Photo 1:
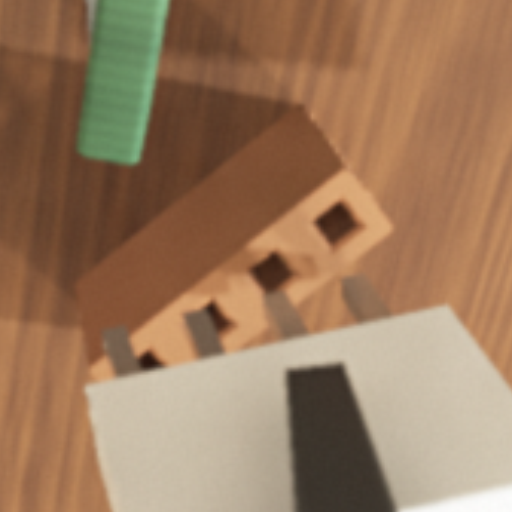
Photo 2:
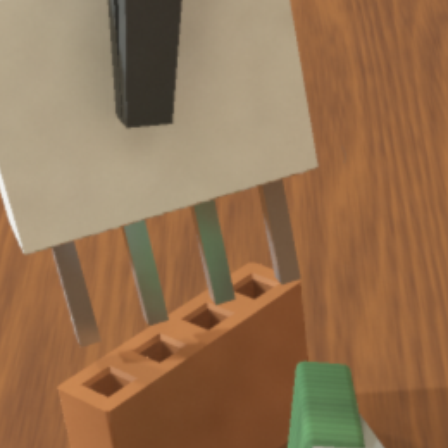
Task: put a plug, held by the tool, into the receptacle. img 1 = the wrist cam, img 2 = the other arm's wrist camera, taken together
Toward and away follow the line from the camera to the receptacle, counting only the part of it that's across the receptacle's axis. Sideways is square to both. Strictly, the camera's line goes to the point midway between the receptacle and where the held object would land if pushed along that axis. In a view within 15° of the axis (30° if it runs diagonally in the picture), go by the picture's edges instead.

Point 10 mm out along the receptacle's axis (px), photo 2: (172, 256)
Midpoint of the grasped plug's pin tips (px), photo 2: (189, 308)
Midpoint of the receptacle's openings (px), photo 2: (184, 331)
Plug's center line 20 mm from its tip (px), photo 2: (152, 147)
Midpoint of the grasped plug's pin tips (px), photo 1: (234, 311)
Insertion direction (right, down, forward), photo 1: [-0.12, -0.48, 0.87]
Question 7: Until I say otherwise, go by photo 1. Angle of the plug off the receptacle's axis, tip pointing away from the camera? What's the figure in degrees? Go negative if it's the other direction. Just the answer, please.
-5
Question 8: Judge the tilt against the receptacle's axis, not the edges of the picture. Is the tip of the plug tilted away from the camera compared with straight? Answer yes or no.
no
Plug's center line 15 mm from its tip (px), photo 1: (274, 391)
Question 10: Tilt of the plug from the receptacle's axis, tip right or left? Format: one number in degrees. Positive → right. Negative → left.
-2
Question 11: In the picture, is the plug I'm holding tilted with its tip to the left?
Yes
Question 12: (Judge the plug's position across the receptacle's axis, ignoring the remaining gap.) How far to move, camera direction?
0.6 mm away from the camera.
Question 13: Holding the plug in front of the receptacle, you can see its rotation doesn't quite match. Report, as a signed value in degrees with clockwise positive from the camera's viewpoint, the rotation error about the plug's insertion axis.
+30 degrees
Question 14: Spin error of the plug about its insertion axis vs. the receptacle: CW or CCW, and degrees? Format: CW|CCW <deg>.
CW 30
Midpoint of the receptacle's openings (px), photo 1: (239, 300)
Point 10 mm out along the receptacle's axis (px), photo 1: (258, 345)
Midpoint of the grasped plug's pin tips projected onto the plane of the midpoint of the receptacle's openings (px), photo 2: (193, 331)
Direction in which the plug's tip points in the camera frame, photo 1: [-0.19, -0.53, 0.83]
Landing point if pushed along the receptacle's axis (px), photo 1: (229, 298)
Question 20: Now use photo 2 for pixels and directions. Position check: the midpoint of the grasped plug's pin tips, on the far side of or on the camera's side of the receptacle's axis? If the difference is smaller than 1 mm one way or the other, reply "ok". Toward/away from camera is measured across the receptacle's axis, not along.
ok
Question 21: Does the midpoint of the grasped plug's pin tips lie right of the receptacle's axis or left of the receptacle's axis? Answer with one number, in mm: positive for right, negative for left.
1.1
